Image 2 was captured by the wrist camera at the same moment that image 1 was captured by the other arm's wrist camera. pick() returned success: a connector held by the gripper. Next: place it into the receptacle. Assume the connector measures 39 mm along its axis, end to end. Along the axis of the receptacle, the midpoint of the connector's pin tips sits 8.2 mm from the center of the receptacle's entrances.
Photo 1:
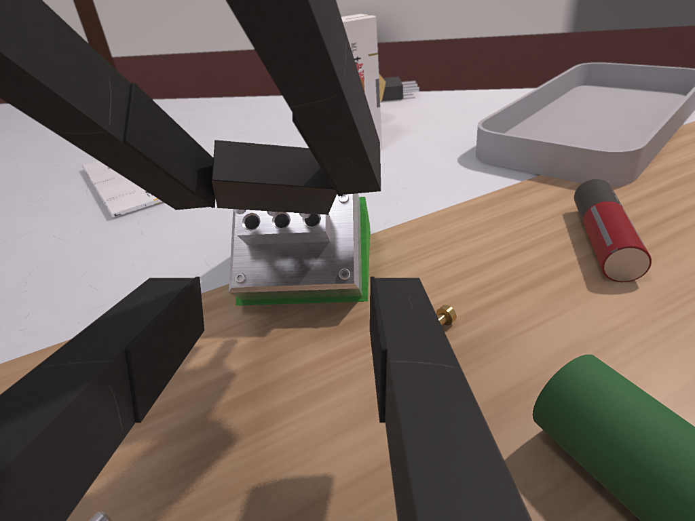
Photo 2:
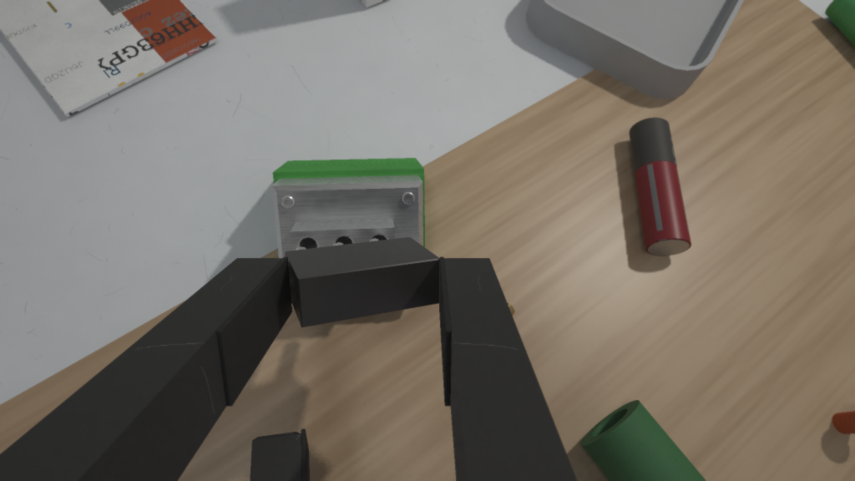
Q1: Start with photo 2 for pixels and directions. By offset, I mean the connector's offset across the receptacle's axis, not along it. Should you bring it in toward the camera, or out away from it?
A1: Out away from it

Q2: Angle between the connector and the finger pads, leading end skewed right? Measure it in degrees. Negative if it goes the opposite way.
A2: -23

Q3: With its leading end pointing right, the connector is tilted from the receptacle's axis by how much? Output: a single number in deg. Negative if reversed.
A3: -16

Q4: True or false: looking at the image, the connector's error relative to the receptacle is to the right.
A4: False
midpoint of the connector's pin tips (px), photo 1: (272, 210)
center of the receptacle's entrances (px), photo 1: (281, 220)
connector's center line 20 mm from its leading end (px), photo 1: (275, 189)
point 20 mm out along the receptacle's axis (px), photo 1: (267, 200)
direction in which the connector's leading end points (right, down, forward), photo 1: [-0.19, 0.25, 0.95]
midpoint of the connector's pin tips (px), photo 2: (338, 249)
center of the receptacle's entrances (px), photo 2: (343, 244)
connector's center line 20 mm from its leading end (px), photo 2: (354, 268)
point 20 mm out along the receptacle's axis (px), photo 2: (340, 264)
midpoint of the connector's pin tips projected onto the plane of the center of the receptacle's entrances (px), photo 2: (340, 242)
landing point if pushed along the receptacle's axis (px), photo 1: (278, 218)

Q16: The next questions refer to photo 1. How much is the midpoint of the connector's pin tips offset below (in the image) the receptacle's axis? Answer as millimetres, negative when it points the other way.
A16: -1.0
